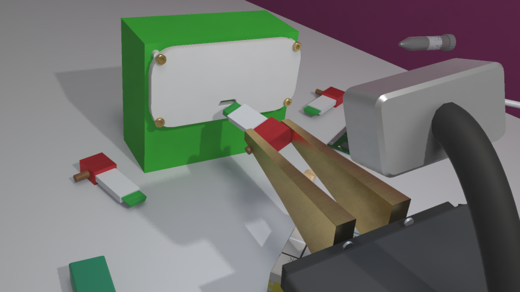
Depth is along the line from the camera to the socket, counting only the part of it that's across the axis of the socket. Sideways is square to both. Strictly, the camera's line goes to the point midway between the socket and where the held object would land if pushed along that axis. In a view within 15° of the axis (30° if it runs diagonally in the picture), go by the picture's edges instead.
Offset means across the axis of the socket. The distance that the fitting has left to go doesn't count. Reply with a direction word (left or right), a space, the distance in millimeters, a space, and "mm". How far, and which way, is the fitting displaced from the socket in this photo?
left 1.4 mm

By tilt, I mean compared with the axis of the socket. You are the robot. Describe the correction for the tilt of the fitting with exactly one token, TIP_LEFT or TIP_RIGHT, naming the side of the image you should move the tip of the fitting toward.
TIP_RIGHT

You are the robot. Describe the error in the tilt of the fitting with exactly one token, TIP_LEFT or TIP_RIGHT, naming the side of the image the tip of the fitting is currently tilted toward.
TIP_LEFT

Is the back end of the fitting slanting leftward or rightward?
It slants rightward.

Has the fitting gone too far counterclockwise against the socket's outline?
Yes

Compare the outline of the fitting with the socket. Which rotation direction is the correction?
Clockwise

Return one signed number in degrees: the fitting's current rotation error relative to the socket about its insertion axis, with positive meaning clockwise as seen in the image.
-23.6

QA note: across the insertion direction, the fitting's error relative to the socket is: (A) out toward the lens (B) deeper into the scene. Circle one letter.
A

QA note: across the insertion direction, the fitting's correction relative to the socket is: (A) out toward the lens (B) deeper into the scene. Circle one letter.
B

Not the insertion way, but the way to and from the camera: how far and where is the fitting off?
4.1 mm too close to the camera
